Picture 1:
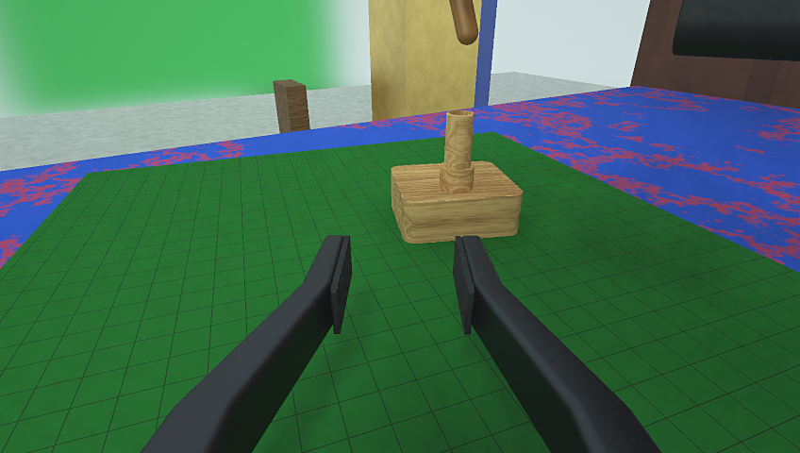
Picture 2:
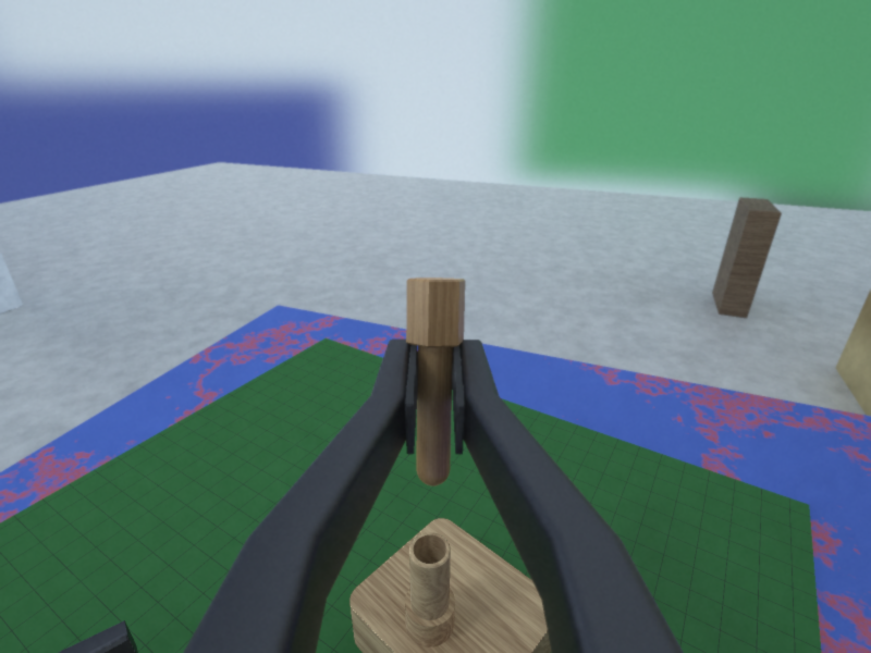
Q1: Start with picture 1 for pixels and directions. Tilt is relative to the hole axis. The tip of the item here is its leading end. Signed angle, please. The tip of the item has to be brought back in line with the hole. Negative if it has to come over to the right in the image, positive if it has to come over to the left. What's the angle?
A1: 16.2°
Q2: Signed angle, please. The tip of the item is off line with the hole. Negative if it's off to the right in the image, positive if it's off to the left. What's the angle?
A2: -16.2°
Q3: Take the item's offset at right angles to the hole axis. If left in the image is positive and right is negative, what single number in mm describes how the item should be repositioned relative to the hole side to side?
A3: +2.2 mm
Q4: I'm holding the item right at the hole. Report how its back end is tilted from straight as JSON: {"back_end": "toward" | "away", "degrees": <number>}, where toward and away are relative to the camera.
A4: {"back_end": "away", "degrees": 10.6}
